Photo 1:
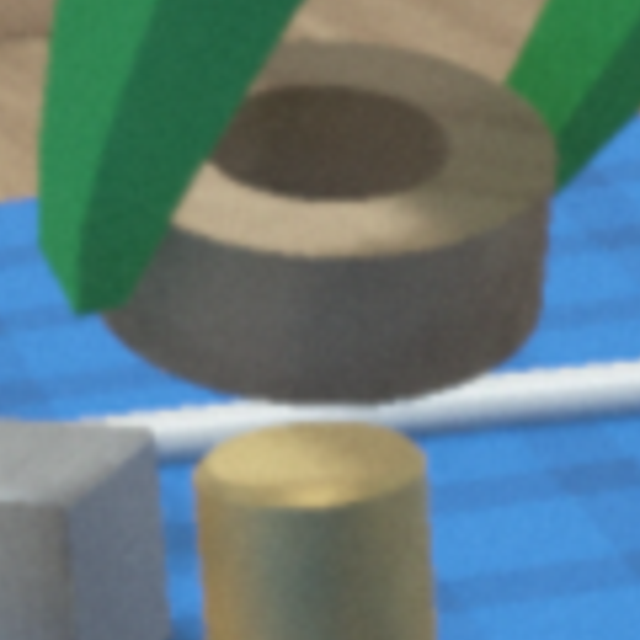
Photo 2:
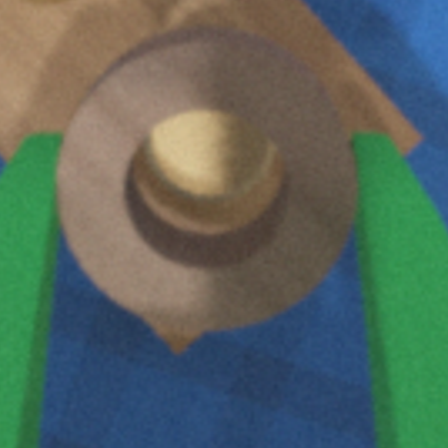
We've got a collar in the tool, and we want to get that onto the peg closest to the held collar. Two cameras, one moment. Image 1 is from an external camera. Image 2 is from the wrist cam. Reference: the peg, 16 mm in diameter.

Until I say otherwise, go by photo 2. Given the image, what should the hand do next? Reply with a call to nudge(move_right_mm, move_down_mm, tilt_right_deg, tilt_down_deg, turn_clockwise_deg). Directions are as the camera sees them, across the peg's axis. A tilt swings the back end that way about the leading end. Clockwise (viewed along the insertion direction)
nudge(0.2, -2.8, 1, -14, 0)
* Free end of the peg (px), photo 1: [308, 453]
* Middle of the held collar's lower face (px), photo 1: [315, 294]
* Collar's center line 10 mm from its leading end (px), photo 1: [323, 160]
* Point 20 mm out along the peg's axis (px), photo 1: [288, 168]
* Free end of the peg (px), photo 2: [210, 136]
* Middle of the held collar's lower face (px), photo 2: [208, 161]
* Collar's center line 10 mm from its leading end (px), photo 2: [206, 188]
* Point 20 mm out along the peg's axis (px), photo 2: [210, 136]
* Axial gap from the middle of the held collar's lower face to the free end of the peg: 12.0 mm
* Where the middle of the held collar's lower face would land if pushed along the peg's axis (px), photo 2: [208, 159]
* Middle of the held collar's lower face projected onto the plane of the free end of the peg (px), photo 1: [327, 464]
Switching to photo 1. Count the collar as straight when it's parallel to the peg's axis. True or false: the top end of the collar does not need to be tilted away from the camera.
False
